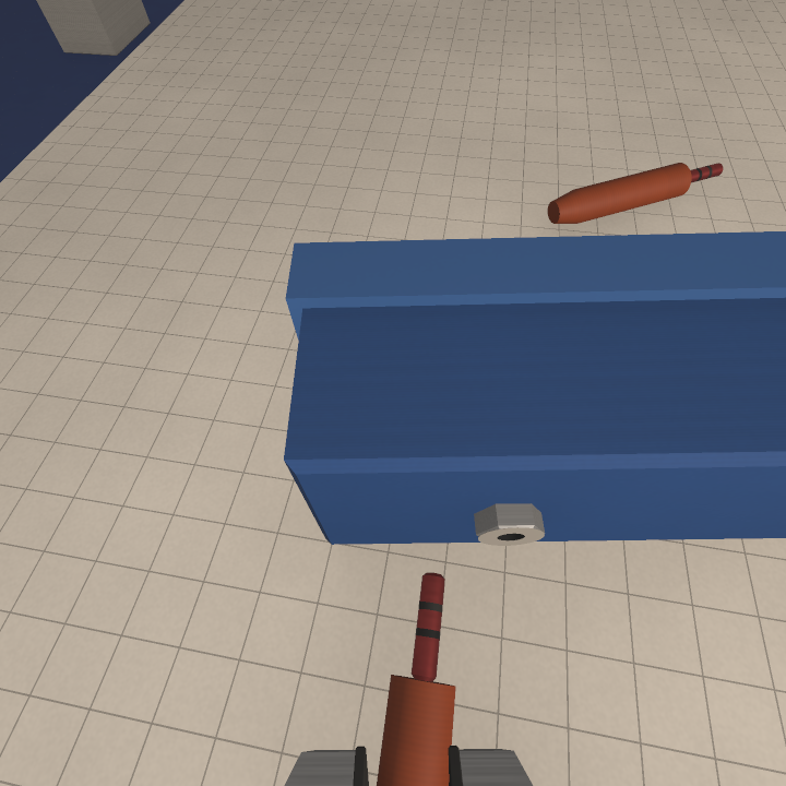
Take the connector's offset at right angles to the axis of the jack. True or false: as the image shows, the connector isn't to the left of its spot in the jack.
False
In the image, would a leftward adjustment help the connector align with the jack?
No
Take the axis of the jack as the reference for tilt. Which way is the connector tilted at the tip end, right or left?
Right
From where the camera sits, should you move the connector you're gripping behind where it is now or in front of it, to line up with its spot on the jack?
In front
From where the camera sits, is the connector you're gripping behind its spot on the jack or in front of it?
Behind
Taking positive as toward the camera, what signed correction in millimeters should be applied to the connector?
+5.8 mm
